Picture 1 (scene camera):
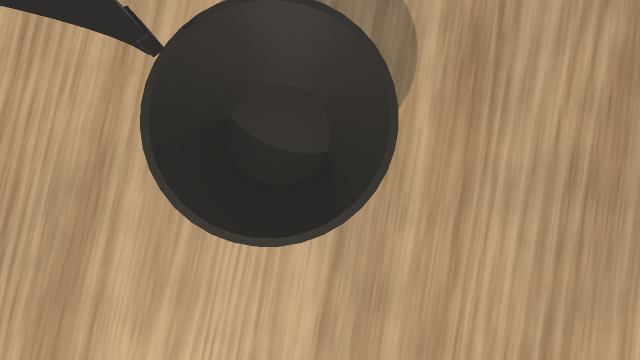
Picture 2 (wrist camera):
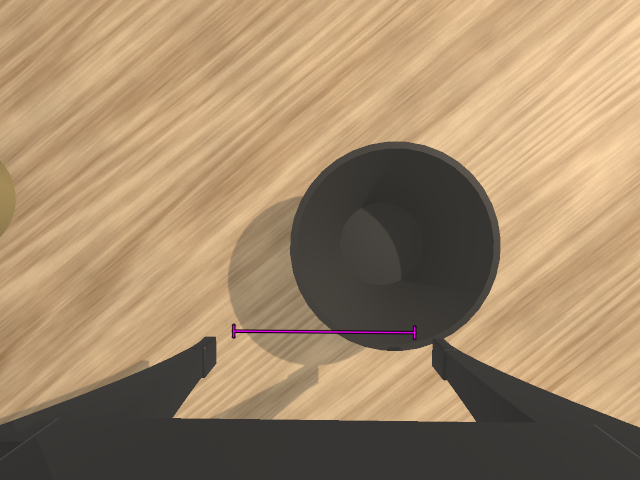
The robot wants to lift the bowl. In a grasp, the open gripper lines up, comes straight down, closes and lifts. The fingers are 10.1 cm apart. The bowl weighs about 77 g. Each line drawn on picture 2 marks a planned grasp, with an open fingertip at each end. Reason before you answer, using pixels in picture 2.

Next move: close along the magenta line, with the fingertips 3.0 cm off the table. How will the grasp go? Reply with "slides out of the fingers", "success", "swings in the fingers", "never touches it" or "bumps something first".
Open fingertips: (233, 331) and (414, 332)
Way in: a finger hits the bowl at (422, 345).
Answer: bumps something first
